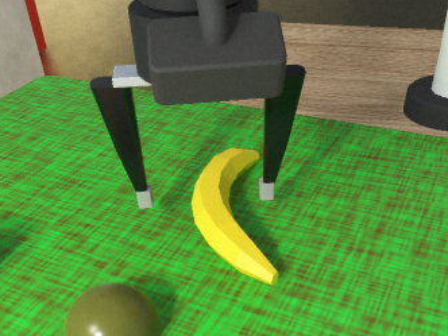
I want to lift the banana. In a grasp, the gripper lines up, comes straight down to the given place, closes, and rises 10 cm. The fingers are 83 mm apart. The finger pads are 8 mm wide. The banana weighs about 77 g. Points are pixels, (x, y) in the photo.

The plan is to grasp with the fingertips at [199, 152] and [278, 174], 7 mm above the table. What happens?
It's held firmly, and lifts cleanly.
